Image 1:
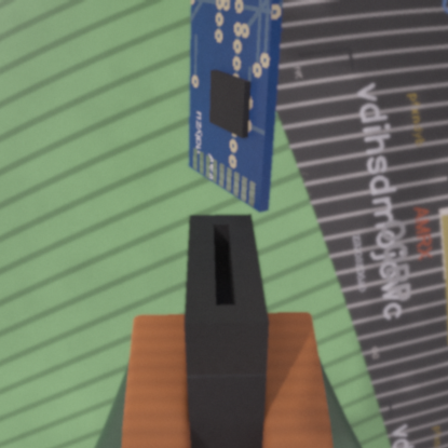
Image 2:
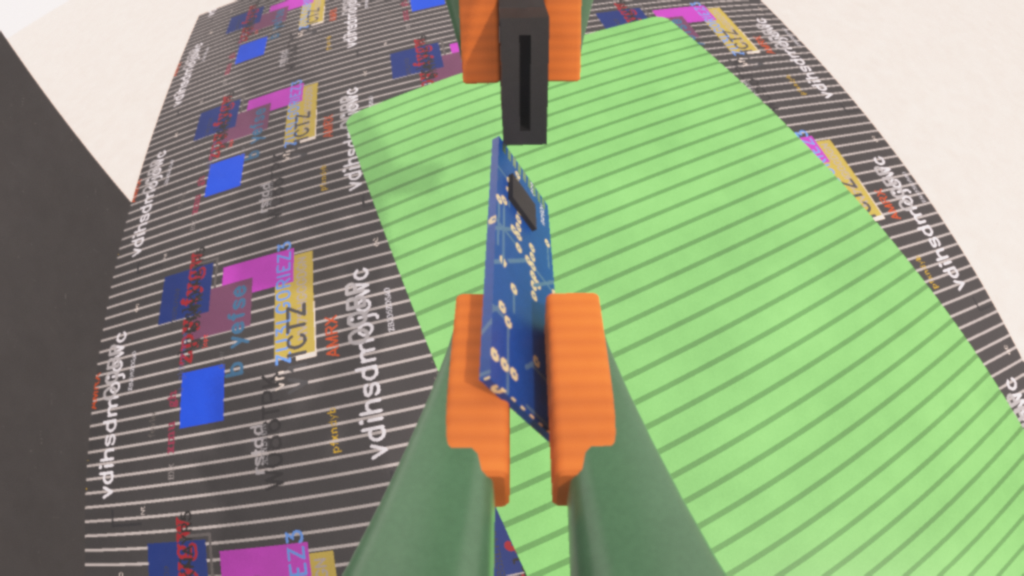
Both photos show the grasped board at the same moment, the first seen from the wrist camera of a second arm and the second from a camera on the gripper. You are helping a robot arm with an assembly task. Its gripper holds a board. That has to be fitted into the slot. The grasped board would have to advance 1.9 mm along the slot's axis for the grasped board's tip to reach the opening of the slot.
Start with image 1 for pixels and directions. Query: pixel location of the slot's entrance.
[223, 259]

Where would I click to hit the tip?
[225, 187]

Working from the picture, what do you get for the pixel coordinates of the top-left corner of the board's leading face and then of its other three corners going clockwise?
[188, 167], [197, 166], [268, 211], [259, 213]

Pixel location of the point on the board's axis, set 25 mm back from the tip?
[231, 22]

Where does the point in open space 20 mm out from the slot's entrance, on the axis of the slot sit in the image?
[221, 101]

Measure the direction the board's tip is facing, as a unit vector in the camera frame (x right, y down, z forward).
[-0.02, 0.83, 0.56]

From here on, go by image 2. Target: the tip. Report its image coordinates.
[521, 173]

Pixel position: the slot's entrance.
[525, 84]

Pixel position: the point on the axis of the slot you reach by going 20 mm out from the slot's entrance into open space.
[532, 135]

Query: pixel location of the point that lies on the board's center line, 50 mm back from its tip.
[525, 364]

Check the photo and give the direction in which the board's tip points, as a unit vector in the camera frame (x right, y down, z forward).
[0.00, -0.70, 0.71]

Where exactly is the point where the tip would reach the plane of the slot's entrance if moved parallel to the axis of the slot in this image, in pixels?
[520, 168]

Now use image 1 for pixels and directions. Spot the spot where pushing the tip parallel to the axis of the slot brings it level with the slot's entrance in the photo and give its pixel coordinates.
[225, 199]

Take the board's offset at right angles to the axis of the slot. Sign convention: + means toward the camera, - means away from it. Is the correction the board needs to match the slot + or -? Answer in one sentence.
The correction is +.

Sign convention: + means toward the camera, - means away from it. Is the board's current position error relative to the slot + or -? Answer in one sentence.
The error is -.

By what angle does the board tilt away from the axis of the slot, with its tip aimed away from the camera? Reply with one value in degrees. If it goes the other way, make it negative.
1

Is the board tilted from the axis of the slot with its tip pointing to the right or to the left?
left

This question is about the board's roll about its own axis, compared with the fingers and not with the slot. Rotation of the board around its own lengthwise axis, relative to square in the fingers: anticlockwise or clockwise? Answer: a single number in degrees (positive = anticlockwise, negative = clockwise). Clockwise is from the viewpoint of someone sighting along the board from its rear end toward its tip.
30

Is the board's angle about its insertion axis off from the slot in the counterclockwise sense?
Yes.

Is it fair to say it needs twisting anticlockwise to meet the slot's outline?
No

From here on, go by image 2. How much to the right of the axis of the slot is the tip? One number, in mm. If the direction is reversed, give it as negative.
-3
